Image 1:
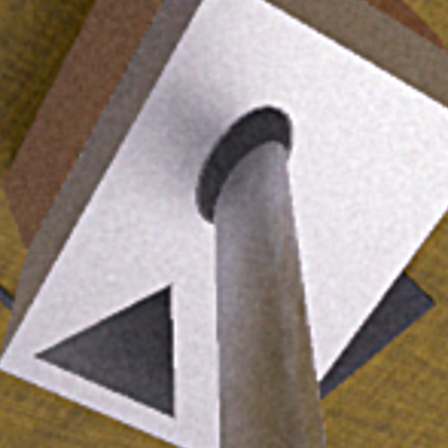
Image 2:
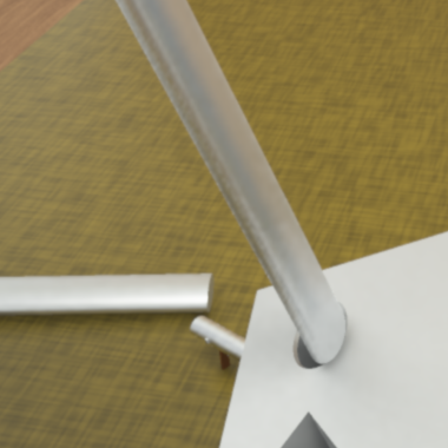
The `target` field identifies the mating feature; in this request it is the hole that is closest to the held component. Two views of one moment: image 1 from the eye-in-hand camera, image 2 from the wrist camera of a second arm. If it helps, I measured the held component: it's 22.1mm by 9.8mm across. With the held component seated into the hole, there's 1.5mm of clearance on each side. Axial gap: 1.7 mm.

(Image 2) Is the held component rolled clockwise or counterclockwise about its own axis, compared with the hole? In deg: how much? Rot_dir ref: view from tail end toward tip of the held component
2° counterclockwise
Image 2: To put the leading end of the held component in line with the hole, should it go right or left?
Left
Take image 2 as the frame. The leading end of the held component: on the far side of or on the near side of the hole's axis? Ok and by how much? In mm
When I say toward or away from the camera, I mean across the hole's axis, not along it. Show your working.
Image 2: tip at (326, 332), hole at (320, 333)
Image 1: tip at (249, 190), hole at (244, 167)
Let g be the gap along the axis, d the offset away from image 2's camera, and s the offset to the right in image 2
s ≈ 1.5 mm
In image 2 it looks -0.6 mm out along the axis: 0.84 g + 0.54 d = -0.6
In image 1 it looks 4.3 mm out along the axis: 0.41 g - 0.89 d + 0.21 s = 4.3
Solving: g = 1.7 mm, d = -3.7 mm
Answer: 3.7 mm to the near side
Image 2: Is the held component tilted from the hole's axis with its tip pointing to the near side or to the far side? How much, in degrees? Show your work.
If it were straight, the held component would be seen about 57° from end-on
It's seen about 53° from end-on
Its tail end leans 57 - 53 = 4° to the near side, so its tip points to the far side
Answer: 4° to the far side
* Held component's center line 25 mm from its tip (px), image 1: (255, 262)
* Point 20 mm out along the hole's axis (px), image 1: (248, 215)
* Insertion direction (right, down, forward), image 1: [-0.06, -0.53, 0.84]
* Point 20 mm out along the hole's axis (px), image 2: (286, 270)
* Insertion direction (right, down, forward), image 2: [0.39, 0.74, 0.55]
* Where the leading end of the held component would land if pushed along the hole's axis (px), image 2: (329, 337)
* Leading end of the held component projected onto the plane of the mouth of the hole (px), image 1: (249, 186)
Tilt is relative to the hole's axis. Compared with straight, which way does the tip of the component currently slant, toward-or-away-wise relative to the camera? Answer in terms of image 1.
Toward the camera
